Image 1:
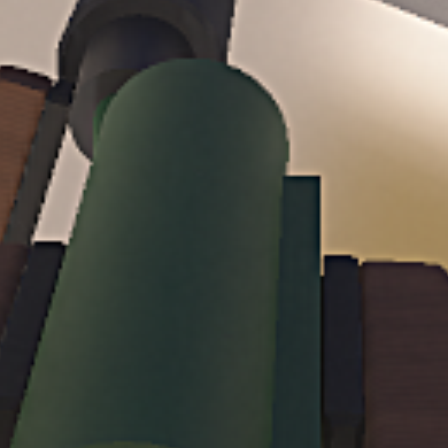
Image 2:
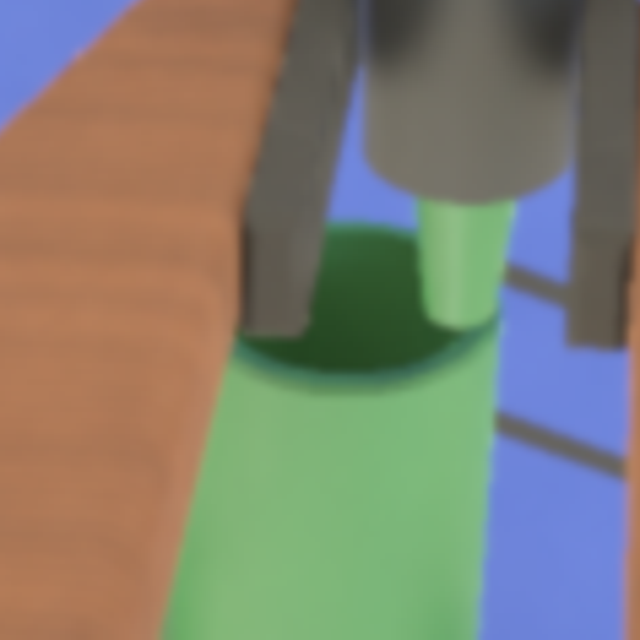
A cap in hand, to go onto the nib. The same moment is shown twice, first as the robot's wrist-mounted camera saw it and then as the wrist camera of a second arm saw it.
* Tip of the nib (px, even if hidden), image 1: [113, 161]
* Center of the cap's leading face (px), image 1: [194, 143]
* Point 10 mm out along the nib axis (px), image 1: [95, 221]
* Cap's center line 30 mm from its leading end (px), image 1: [155, 392]
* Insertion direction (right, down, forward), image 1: [0.00, -0.24, 0.97]
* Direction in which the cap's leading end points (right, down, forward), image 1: [0.00, -0.29, 0.96]
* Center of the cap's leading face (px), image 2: [348, 298]
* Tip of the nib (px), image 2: [460, 305]
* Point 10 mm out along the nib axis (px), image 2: [450, 508]
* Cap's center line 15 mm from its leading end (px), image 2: [329, 597]
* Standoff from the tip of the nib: 3 mm
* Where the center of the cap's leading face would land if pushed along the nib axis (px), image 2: [350, 233]
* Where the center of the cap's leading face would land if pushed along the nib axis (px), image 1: [198, 125]
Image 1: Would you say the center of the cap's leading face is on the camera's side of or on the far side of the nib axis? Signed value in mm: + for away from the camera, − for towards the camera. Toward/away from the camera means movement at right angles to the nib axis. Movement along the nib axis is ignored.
-4
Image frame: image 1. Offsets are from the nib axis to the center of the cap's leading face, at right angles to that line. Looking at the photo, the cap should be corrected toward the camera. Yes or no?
No
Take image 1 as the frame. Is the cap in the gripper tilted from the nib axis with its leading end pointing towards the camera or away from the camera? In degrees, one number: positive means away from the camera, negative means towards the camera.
-3.1
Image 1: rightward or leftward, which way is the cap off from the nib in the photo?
rightward
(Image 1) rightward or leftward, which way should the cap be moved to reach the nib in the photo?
leftward
